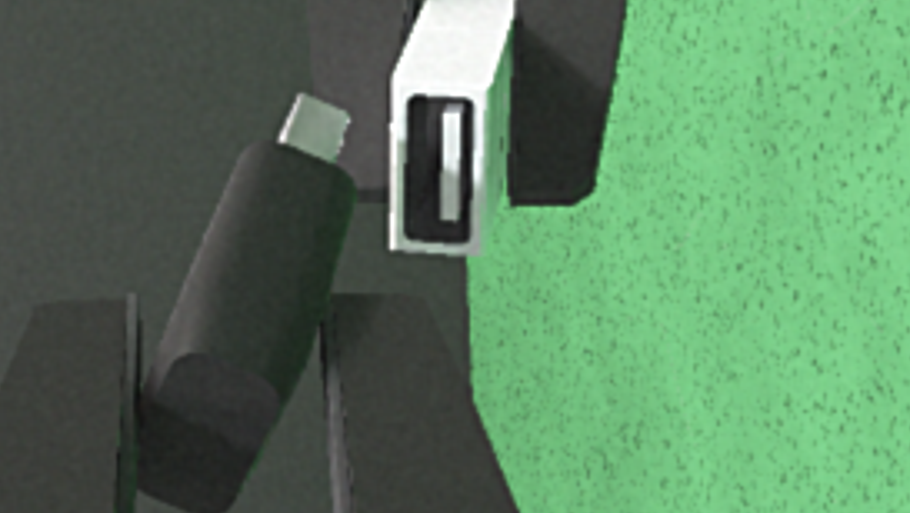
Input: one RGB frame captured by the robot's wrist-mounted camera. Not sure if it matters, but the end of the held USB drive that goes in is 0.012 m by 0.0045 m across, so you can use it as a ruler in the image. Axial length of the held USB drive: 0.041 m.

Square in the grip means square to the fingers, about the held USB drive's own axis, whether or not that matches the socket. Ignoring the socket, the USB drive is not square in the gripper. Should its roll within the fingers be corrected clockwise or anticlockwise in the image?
Anticlockwise

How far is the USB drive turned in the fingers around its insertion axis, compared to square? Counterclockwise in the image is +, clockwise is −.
-22°

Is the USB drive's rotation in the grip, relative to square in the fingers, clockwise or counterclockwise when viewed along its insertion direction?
Clockwise

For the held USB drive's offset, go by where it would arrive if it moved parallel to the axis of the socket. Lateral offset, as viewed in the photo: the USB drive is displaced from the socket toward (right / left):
Left

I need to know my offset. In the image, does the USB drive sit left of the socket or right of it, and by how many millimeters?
Left of it, 10.9 mm

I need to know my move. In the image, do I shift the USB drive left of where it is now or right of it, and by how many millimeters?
Right of it, 10.9 mm

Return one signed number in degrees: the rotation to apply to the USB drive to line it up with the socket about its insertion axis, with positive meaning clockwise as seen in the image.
-23

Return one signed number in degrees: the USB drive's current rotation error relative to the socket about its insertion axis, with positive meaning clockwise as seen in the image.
23

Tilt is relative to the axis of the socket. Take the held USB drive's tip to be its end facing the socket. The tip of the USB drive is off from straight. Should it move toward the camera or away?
away

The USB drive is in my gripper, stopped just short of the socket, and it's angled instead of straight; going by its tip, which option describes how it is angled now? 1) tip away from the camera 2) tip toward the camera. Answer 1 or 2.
2

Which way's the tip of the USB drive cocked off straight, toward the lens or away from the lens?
Toward

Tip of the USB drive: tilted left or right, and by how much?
Left by 3°

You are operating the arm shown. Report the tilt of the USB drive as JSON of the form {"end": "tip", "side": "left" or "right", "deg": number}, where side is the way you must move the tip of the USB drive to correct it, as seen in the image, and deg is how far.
{"end": "tip", "side": "right", "deg": 3}

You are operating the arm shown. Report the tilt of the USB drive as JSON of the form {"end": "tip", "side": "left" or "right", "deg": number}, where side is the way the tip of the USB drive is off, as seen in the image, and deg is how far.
{"end": "tip", "side": "left", "deg": 3}
